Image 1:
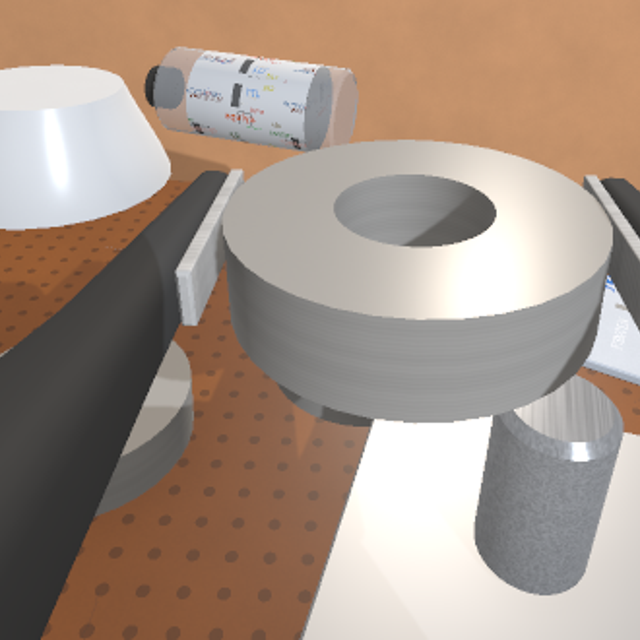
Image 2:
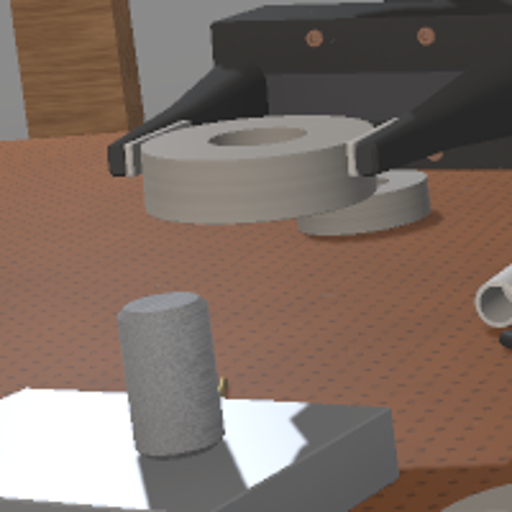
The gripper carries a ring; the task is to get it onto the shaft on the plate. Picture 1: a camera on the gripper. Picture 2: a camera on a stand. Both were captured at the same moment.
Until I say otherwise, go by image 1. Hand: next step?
Swing the ring's back end 3° right, pivoting on its lower end. Move the ring 2.76 cm right and 1.11 cm away from the camera. Then push it straight on.
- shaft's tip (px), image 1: (560, 402)
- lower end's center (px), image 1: (411, 293)
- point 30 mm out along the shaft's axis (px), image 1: (592, 260)
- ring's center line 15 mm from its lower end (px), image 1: (414, 210)
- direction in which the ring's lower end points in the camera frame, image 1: [-0.01, 0.92, 0.40]
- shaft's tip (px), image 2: (161, 302)
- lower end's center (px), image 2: (262, 197)
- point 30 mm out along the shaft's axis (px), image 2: (145, 185)
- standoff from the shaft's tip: 2.43 cm
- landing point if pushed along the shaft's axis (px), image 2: (275, 292)
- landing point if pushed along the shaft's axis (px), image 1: (399, 409)
